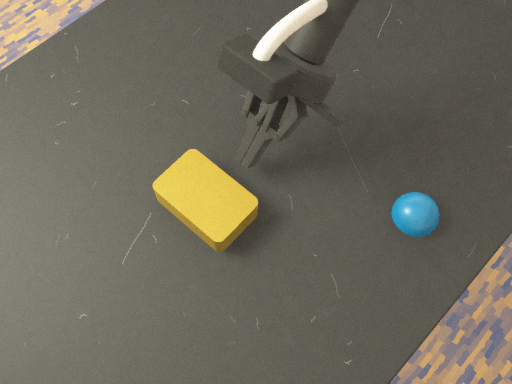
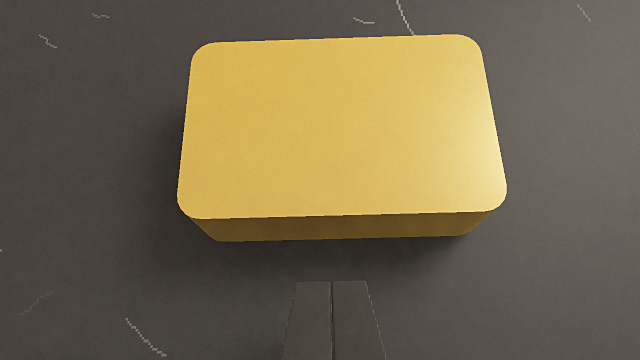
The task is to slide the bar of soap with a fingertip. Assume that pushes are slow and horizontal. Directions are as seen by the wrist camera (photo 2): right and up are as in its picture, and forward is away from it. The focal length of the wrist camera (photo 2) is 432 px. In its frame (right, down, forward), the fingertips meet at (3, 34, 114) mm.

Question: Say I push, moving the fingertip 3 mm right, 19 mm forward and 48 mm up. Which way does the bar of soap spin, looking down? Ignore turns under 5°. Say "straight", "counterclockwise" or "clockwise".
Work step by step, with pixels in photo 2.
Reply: The push goes from (331, 309) to (339, 133).
In photo 2, it goes mostly up.
The center of mass is at (337, 139). Projected to the push's height, it's at (337, 127).
The push's line passes through the center of mass.
Pushing up, through the center of mass, slides it with almost no turn.
Answer: straight

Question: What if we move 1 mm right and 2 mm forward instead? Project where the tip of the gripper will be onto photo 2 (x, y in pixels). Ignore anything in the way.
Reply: (336, 306)

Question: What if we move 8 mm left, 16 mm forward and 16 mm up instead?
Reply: (303, 241)
